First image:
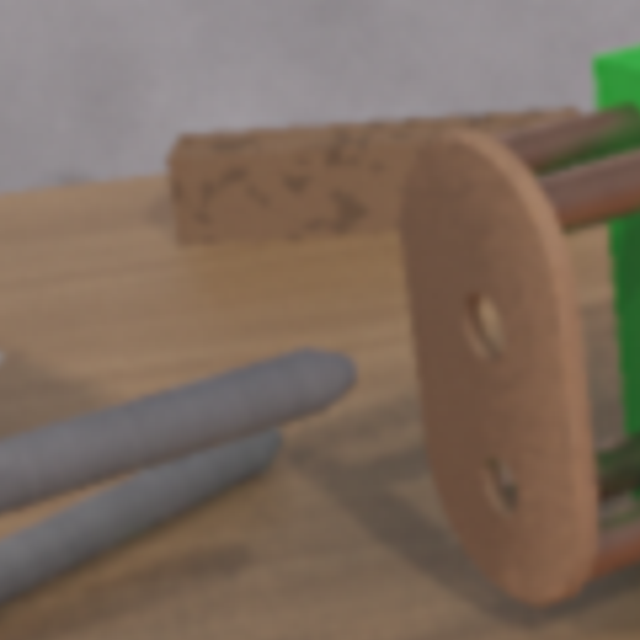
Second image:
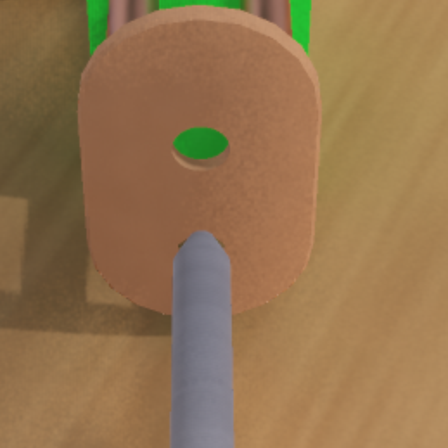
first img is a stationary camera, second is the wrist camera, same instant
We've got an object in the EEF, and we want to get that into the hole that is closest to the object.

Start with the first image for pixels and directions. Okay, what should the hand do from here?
It's lined up and straight, so push it straight in.
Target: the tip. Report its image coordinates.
(349, 369)
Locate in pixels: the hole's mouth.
(483, 327)
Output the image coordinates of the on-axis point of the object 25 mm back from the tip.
(64, 458)
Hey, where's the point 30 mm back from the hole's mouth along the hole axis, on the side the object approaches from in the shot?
(158, 428)
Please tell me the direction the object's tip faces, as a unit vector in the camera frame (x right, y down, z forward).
[0.76, -0.29, 0.58]
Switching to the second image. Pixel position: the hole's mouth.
(200, 149)
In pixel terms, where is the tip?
(201, 240)
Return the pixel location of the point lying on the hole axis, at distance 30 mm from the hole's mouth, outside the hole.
(202, 377)
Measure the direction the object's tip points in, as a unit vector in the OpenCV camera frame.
[-0.01, -0.73, 0.69]
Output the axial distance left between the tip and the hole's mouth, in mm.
12.9 mm
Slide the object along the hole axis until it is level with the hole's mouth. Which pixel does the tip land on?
(200, 149)
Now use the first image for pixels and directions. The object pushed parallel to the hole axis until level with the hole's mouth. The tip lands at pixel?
(483, 327)
